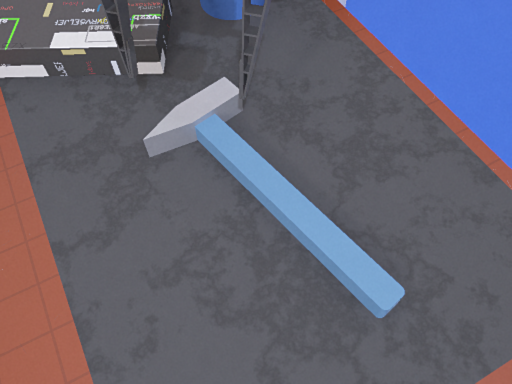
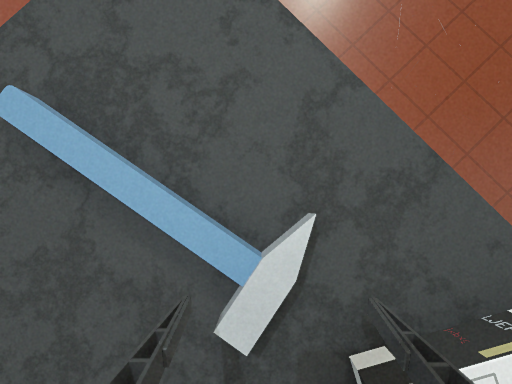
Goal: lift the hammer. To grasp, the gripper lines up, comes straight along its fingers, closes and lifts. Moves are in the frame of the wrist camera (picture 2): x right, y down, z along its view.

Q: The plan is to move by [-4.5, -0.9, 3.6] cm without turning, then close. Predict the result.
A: A finger hits the hammer on the way in.
